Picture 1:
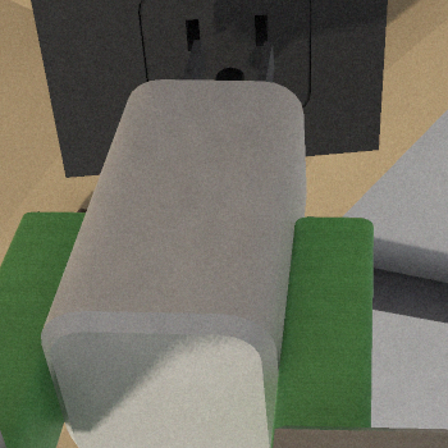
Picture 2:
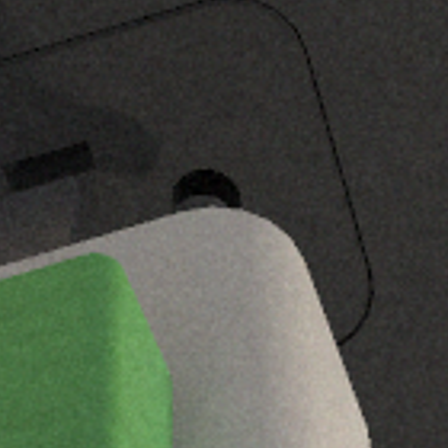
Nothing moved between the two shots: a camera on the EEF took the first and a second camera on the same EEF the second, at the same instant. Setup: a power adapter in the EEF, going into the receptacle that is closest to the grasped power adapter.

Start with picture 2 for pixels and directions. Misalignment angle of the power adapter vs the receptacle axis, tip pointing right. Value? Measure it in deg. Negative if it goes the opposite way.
-4
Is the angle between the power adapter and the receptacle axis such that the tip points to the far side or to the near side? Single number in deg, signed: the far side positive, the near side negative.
-10
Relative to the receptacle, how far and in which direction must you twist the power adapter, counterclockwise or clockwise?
Twist it 2° clockwise.
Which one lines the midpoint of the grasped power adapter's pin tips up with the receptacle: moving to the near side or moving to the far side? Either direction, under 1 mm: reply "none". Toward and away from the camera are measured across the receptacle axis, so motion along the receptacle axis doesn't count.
far side
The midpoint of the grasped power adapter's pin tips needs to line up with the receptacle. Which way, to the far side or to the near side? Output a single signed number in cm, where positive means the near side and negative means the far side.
-0.13
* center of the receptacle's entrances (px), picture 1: (228, 54)
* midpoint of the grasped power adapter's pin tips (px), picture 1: (236, 75)
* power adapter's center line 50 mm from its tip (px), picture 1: (186, 301)
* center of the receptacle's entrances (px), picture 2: (135, 221)
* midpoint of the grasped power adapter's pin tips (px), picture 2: (130, 239)
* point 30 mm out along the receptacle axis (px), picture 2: (110, 403)
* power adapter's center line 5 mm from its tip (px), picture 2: (129, 277)
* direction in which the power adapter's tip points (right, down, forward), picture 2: [-0.01, -0.70, 0.71]
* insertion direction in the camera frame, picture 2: [0.05, -0.57, 0.82]
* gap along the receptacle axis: 0.61 cm
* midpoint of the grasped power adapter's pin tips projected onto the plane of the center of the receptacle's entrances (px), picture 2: (134, 206)
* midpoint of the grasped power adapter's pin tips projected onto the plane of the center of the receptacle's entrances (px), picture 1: (235, 55)
